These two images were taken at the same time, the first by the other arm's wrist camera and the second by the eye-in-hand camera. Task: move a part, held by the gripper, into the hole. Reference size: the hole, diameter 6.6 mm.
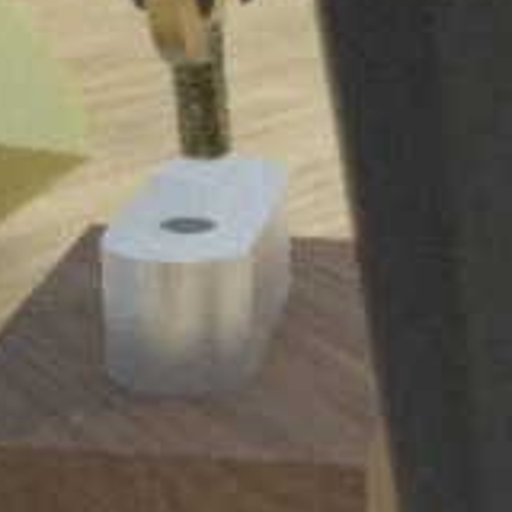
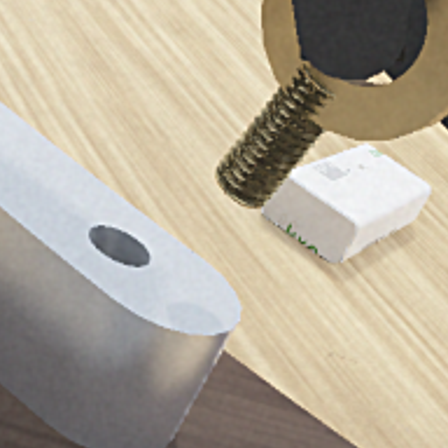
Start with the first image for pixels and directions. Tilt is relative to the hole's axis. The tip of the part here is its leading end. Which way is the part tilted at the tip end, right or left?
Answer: Right
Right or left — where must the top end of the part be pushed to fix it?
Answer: It must be pushed to the right.
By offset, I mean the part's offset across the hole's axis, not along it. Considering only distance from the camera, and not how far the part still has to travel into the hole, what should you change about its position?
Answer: Move it farther from the camera
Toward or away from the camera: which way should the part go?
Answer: Away from the camera
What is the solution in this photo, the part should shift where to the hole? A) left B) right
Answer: A
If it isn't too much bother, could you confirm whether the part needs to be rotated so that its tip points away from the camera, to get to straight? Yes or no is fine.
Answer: No
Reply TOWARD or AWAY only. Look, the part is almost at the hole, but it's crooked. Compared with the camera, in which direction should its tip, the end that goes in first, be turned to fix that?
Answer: TOWARD
